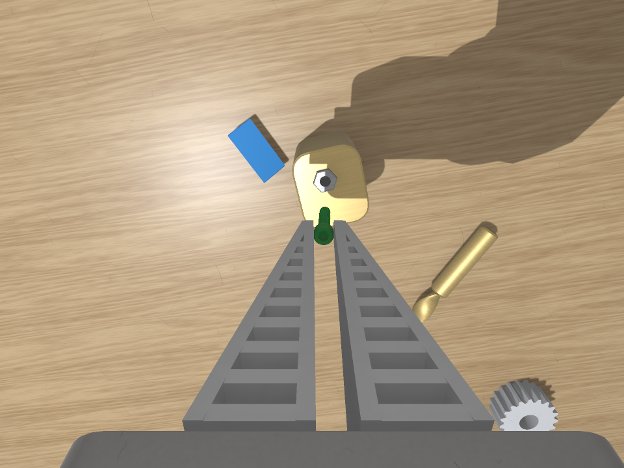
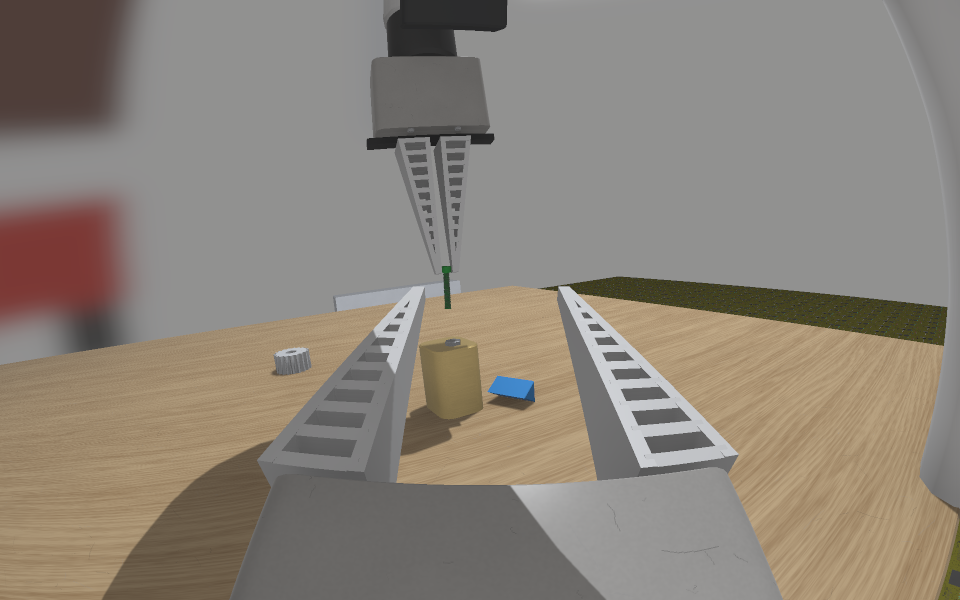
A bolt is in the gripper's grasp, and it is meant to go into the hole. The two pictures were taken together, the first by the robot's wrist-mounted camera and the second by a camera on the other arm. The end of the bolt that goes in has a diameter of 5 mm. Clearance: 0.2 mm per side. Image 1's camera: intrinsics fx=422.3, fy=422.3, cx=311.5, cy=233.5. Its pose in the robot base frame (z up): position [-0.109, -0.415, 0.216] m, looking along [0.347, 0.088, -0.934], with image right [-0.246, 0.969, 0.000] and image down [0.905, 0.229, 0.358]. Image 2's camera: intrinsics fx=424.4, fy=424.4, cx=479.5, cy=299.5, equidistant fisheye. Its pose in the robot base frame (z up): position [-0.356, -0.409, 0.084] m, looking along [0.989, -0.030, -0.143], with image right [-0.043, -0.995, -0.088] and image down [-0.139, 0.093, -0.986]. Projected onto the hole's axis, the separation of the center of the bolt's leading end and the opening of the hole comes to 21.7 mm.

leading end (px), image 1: [324, 211]
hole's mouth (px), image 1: [325, 181]
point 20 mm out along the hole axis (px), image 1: [326, 192]
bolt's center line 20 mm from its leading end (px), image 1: [324, 226]
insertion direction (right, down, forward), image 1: [0.00, -0.36, 0.93]
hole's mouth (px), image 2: [452, 340]
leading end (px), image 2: [448, 308]
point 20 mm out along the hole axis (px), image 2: [449, 312]
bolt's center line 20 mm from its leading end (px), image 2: [446, 281]
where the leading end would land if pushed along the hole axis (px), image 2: [451, 337]
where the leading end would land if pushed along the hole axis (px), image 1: [323, 198]

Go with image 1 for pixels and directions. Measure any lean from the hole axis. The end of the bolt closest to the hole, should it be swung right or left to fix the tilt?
It should be swung left.

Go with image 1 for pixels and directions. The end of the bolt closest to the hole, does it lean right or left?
It leans right.

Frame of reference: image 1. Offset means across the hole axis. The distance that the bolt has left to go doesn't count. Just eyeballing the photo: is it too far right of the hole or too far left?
It's too far left.

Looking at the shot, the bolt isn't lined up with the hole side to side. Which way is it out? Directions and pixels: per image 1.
Left

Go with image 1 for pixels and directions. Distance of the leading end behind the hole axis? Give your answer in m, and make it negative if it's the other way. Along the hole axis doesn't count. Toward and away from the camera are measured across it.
0.0083
